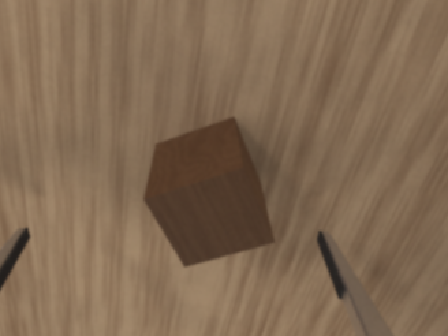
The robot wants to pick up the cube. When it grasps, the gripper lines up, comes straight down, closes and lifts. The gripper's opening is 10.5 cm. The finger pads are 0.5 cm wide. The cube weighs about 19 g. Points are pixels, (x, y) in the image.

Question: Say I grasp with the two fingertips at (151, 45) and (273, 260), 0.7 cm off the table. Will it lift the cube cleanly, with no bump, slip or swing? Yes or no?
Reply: Yes
